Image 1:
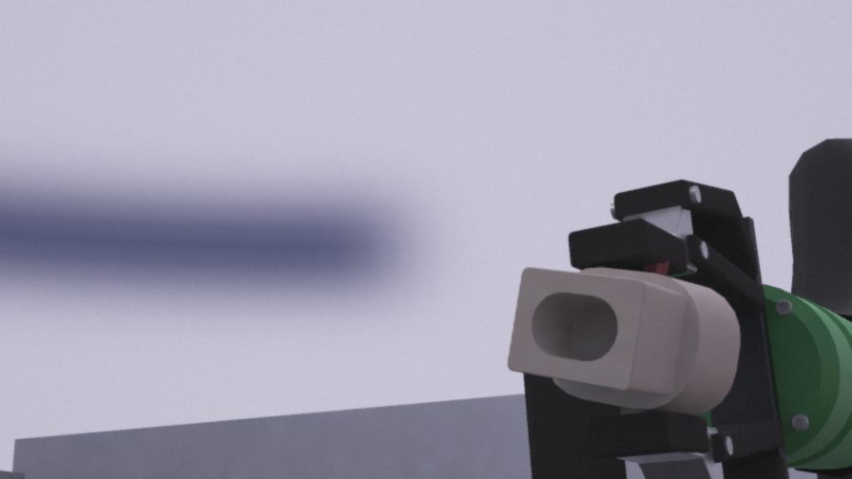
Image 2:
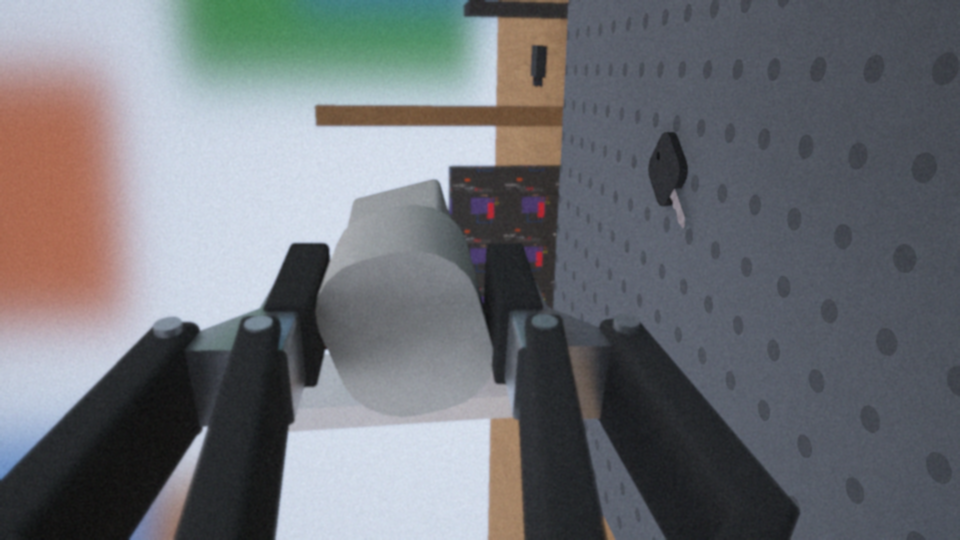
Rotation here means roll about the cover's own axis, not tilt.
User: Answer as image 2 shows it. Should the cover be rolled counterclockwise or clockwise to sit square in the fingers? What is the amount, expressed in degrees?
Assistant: 16.0° clockwise
